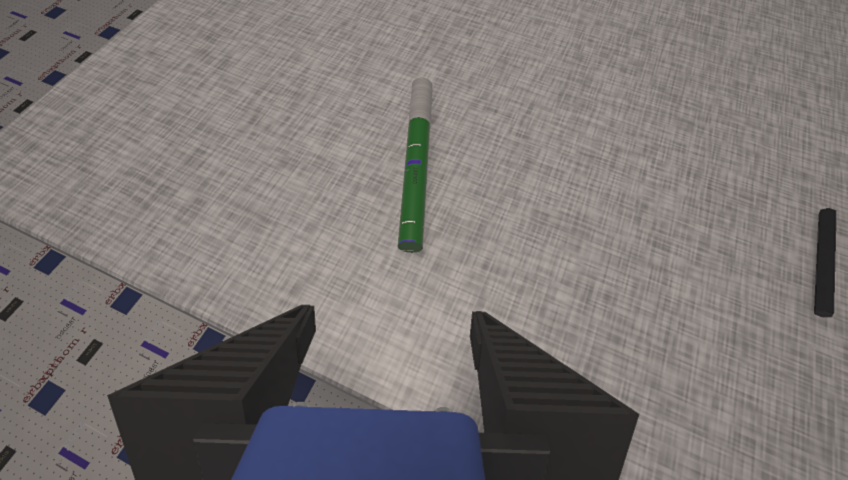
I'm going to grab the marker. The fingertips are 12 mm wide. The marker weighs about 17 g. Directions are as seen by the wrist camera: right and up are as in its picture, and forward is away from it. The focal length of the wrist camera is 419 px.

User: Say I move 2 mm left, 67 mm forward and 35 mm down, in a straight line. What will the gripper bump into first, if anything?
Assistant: The table

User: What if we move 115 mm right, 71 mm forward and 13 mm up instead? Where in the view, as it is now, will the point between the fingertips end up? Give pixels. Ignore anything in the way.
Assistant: (599, 274)

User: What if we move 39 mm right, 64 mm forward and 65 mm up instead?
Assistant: (470, 183)

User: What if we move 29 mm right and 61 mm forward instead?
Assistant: (452, 299)

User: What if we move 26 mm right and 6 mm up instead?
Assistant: (455, 305)
